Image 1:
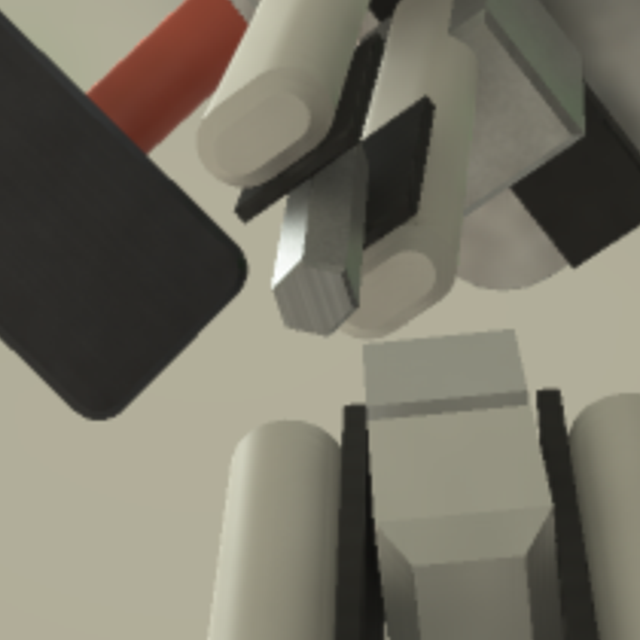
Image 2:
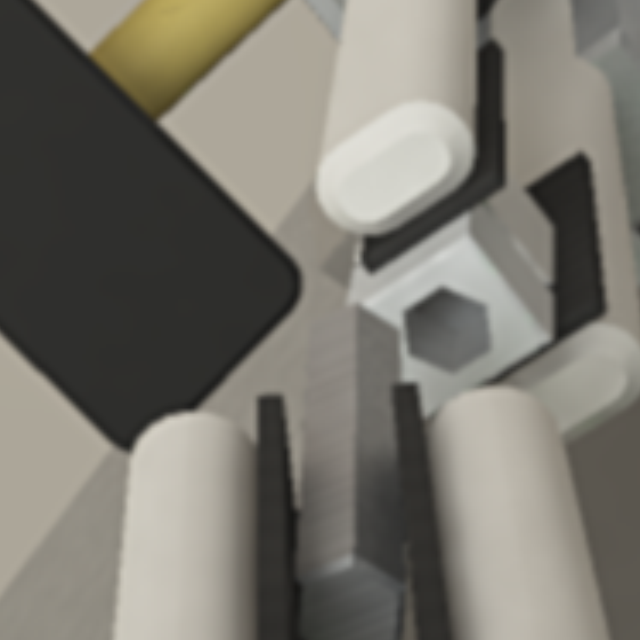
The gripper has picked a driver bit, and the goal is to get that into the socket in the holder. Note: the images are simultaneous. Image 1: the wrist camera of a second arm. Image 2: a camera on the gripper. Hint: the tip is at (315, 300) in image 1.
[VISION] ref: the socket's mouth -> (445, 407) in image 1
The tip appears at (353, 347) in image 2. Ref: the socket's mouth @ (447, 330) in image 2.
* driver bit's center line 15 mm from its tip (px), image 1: (324, 225)
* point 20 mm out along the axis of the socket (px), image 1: (426, 277)
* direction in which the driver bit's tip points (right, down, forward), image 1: [-0.09, 0.34, -0.94]
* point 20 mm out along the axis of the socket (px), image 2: (434, 461)
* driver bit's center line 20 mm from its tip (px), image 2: (350, 503)
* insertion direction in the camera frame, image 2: [0.19, -0.32, 0.93]
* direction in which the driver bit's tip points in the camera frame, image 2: [0.12, -0.34, 0.93]
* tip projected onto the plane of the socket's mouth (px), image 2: (372, 242)
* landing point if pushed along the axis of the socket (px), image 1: (318, 415)

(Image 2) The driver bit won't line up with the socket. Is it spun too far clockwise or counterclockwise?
It's spun 11.1° too far clockwise.

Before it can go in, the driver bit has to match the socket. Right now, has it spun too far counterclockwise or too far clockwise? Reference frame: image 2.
clockwise

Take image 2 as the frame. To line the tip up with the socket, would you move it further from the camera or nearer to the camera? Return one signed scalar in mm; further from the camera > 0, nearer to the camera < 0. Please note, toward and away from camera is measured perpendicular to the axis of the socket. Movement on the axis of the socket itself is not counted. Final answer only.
6

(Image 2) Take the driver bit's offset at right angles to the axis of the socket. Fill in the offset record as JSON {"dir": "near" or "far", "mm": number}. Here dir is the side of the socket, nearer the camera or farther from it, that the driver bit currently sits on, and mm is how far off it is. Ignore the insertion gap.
{"dir": "near", "mm": 6}

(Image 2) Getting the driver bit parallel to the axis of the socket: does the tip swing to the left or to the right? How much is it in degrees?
right, 4.0 degrees

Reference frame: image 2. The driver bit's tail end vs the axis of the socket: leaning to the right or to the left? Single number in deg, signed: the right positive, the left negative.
4.0

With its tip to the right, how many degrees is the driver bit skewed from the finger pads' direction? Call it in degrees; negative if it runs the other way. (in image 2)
2.4

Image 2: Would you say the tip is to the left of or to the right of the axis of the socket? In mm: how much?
left, 6 mm

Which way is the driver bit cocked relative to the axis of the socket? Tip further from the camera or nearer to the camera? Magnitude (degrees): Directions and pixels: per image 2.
nearer, 0.4 degrees

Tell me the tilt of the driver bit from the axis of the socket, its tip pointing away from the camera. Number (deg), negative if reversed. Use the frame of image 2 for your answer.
-0.4

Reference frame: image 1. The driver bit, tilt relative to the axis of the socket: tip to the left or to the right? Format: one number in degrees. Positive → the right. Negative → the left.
-3.2

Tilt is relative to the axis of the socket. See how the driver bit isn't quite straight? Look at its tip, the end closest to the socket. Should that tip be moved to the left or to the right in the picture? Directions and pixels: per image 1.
Right
